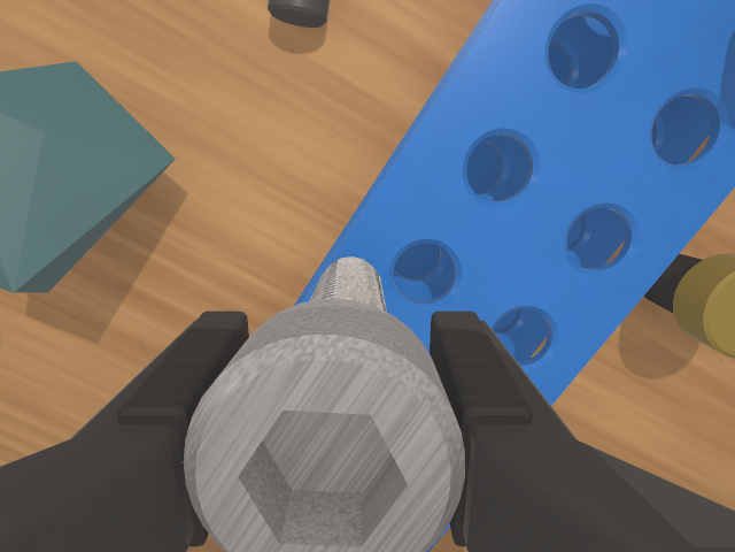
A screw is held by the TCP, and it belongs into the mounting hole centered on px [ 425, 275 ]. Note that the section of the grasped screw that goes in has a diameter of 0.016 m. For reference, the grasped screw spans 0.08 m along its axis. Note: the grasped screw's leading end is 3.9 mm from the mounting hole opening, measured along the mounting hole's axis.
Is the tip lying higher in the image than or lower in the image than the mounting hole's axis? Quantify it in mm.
lower, 1.9 mm
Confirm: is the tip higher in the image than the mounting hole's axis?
no
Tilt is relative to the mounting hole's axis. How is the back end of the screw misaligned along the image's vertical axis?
Tilted up
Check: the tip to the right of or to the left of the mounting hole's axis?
left
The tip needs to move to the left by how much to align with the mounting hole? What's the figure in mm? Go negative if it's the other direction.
-19.7
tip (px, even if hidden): (350, 286)
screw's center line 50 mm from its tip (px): (341, 355)
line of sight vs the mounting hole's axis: 16°
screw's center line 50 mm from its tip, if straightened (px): (338, 372)
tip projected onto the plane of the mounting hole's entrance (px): (351, 282)
